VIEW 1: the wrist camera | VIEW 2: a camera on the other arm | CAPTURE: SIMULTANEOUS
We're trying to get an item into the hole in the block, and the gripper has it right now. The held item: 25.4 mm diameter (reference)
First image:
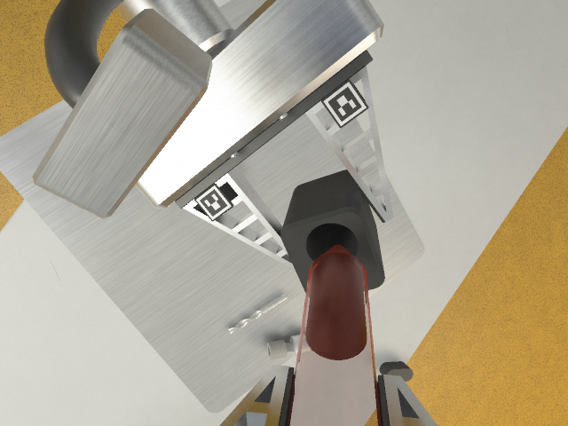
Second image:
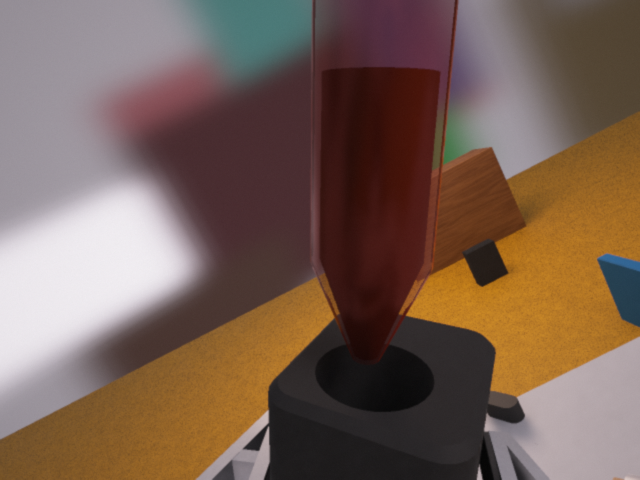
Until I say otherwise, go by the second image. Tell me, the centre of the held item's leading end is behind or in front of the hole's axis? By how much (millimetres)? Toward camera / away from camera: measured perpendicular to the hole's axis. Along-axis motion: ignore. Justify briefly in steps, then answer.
The second image: tip at [365, 356], hole at [373, 372]
The first image: tip at [337, 250], hole at [331, 246]
Let g be the gap along the axis, d the offset away from the second image's camera, and s the offset to the right in the second image
s ≈ -1.9 mm
In the second image it looks 3.2 mm out along the axis: 0.83 g + 0.55 d + 0.01 s = 3.2
In the first image it looks 3.2 mm across the axis (right is positive): 0.63 d - 0.77 s = 3.2
Solving: g = 2.1 mm, d = 2.8 mm
Answer: Behind, 2.8 mm

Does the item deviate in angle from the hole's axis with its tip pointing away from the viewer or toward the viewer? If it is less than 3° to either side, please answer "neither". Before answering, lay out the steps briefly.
If it were straight, the item would be seen about 58° from end-on
It's seen about 58° from end-on
Its back end leans 58 - 58 = 0°
Answer: neither

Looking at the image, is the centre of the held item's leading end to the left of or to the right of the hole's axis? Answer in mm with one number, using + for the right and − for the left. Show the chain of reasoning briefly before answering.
Tip at [365, 356], hole at [373, 372]
Gap along the axis ≈ 2.1 mm
Pushed straight in, it lands at [365, 364]
Its miss has a component of 8.7 px to the left
Scale that way ≈ 4.51 px/mm
Offset = 8.7 / 4.51 = 1.9 mm
Answer: -1.9
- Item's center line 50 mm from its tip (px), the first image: [336, 318]
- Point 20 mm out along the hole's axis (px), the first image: [330, 268]
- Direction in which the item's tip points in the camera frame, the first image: [0.14, -0.43, 0.89]
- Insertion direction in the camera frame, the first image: [0.14, -0.43, 0.89]
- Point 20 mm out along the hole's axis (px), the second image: [378, 288]
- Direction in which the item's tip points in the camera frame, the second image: [-0.01, 0.96, 0.29]
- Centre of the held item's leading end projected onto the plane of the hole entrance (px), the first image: [338, 248]

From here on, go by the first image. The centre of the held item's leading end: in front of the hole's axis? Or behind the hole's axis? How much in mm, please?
Behind, 0.9 mm

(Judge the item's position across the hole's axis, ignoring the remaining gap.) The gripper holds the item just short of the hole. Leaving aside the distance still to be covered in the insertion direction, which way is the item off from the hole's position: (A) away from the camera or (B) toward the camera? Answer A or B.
A
